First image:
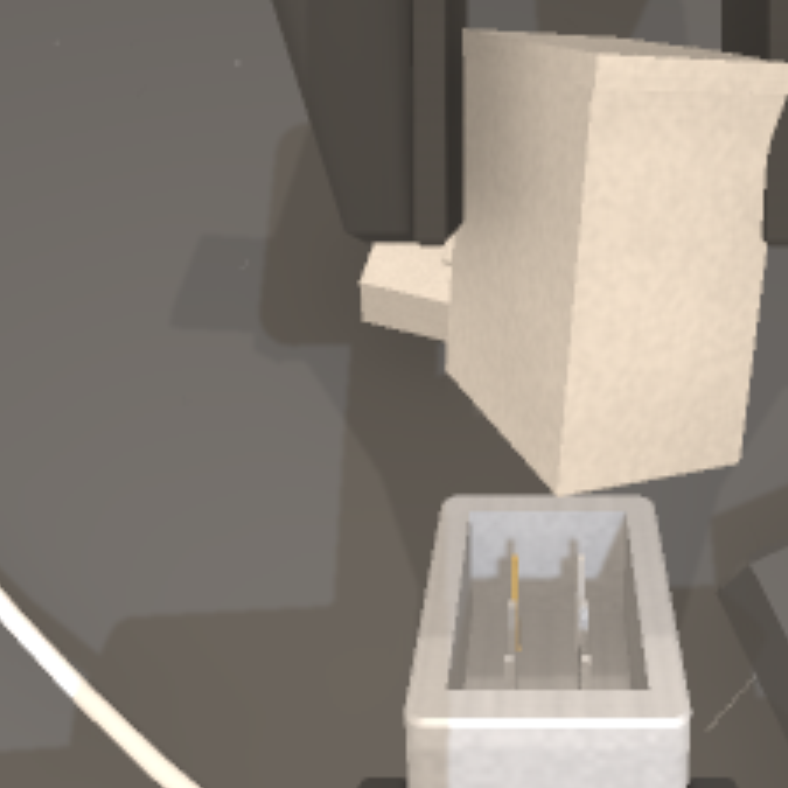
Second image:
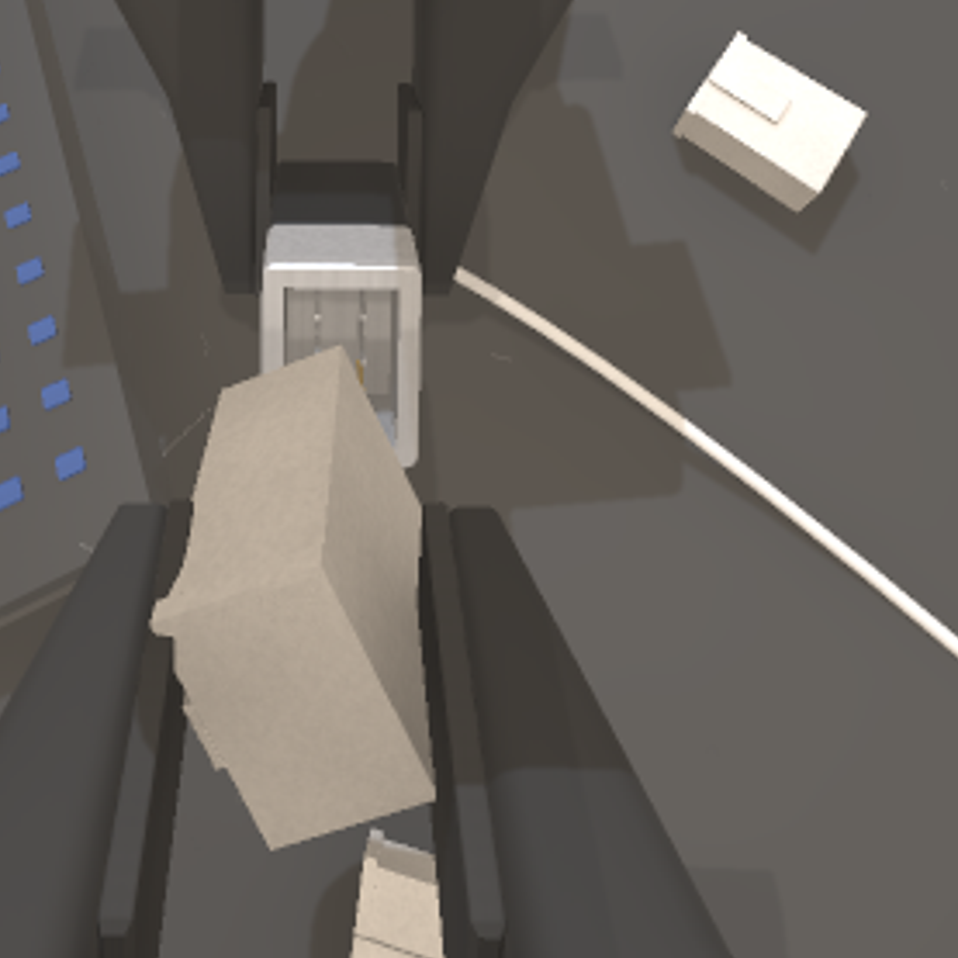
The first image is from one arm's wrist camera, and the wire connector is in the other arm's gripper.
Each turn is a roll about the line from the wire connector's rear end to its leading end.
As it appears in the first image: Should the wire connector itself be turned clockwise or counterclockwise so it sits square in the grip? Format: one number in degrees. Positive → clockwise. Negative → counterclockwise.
26

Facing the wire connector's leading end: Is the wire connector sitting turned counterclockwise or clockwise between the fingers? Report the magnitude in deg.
26° clockwise

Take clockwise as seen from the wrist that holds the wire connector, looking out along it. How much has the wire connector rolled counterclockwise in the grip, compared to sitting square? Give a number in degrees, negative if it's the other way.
26

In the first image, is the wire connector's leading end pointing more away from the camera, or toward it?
away

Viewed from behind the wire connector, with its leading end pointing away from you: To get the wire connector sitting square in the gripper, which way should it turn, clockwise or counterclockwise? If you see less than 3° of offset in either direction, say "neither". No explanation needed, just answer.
clockwise
